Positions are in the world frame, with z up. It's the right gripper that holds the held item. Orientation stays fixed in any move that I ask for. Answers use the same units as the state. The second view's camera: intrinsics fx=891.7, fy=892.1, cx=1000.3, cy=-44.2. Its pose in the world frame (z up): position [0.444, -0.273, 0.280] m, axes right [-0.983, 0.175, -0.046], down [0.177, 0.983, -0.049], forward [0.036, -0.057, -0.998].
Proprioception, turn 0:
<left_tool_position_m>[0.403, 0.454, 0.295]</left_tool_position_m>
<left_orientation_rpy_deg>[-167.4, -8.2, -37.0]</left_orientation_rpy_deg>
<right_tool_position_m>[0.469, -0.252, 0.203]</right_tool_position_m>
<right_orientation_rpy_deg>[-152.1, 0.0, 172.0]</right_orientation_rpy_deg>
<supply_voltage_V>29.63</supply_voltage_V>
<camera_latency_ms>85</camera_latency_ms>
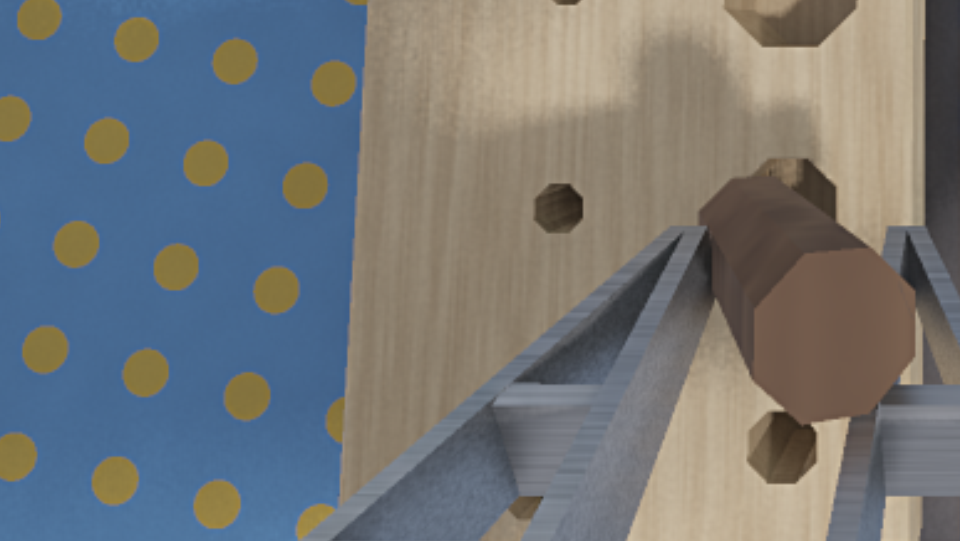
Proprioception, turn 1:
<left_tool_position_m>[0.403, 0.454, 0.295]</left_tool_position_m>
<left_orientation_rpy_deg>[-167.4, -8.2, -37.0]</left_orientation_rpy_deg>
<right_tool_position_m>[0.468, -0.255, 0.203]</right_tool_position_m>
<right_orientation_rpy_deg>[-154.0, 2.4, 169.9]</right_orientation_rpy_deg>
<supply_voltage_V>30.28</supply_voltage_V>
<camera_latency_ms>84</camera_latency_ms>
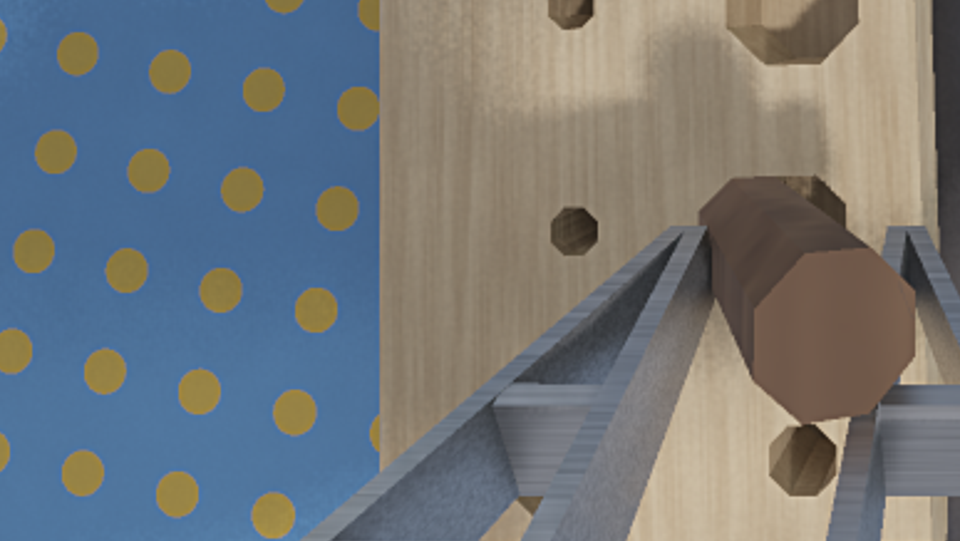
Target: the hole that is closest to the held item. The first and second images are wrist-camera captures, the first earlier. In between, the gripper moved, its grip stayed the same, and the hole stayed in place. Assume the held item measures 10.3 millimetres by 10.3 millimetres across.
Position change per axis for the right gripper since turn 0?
[-0.001, -0.003, 0.000]
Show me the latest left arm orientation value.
[-167.4, -8.2, -37.0]
